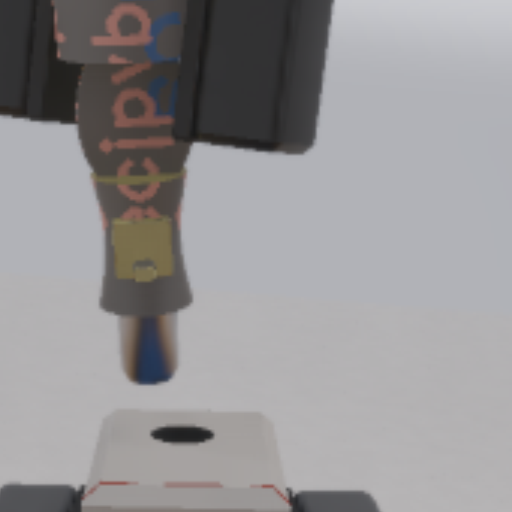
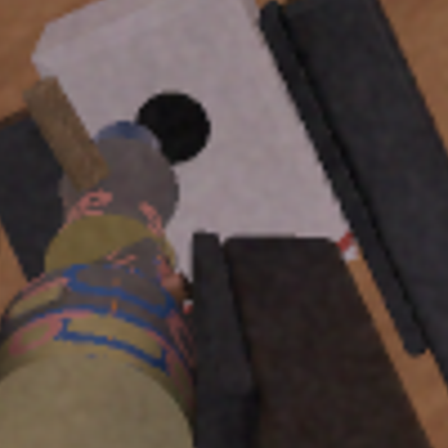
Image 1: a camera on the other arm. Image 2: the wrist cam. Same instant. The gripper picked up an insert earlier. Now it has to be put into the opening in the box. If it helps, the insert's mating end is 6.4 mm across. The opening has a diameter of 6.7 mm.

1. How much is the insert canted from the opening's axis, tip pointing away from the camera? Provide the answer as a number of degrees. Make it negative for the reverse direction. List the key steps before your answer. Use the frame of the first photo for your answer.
If it were straight, the insert would be seen about 76° from end-on
It's seen about 68° from end-on
Its back end leans 76 - 68 = 8° closer to the camera, so its tip points farther from the camera
Answer: 8
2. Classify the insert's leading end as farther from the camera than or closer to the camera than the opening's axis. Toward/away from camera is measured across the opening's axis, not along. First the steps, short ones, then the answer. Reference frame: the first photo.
The first photo: tip at (150, 375), opening at (182, 434)
The second photo: tip at (125, 147), opening at (172, 128)
Let g be the gap along the axis, d the offset away from the first photo's camera, and s the offset to the right in the first photo
s ≈ -3.5 mm
In the first photo it looks 6.2 mm out along the axis: 0.96 g + 0.29 d = 6.2
In the second photo it looks 2.3 mm out along the axis: 0.27 g - 0.8 d - 0.53 s = 2.3
Solving: g = 6.0 mm, d = 1.5 mm
Answer: Farther
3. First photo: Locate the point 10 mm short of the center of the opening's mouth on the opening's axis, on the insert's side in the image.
(184, 343)
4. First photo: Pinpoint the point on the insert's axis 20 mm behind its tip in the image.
(140, 194)
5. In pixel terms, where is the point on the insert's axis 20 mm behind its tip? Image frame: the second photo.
(110, 257)
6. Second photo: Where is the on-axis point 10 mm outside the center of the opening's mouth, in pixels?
(167, 159)
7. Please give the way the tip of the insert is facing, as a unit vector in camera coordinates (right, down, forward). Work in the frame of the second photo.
[0.09, -0.32, 0.94]
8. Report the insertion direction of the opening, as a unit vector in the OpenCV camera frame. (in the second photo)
[0.09, -0.17, 0.98]
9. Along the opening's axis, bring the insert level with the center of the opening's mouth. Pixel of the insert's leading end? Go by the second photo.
(130, 129)
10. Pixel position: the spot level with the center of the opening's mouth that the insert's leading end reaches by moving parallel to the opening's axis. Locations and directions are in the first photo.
(149, 429)
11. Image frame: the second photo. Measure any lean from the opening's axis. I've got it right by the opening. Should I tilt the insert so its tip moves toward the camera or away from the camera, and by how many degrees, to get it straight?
Tip away from the camera, 9°
